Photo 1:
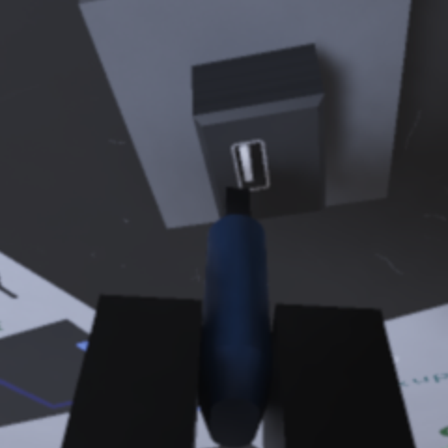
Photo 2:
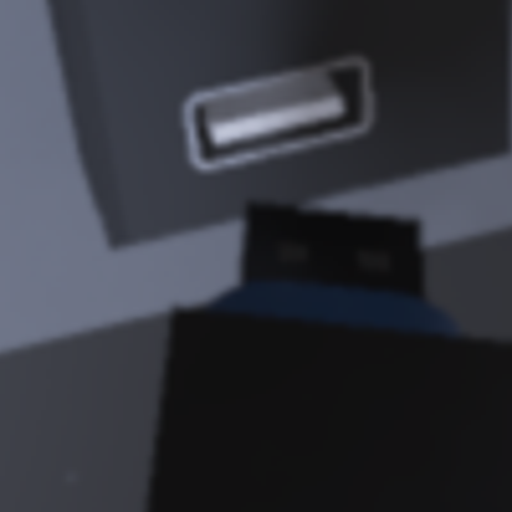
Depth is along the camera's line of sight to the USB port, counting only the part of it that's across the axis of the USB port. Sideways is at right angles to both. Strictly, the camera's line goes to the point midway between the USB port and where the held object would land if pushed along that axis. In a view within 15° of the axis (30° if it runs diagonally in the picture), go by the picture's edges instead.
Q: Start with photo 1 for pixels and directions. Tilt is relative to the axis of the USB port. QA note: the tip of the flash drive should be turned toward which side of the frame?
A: Left

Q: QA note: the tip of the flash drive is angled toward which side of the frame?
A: Right

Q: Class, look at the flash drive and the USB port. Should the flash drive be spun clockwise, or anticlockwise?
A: anticlockwise

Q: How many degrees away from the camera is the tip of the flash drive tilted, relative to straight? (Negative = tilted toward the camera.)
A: 17.0°

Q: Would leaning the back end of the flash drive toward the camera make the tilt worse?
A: Yes

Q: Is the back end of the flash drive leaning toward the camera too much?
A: Yes

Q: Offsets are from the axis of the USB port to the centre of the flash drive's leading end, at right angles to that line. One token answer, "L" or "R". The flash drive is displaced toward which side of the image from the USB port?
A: L

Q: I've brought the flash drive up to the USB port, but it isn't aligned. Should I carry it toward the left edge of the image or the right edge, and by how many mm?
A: The right edge, 4 mm

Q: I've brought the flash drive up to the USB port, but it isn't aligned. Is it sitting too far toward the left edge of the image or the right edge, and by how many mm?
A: The left edge, 4 mm
